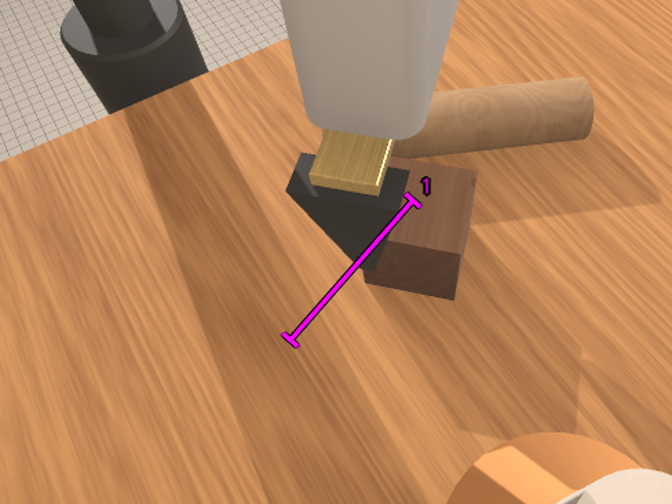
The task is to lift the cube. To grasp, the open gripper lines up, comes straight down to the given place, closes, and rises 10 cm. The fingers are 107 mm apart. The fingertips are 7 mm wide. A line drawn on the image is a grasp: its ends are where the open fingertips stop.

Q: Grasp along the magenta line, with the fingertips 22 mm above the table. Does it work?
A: No.
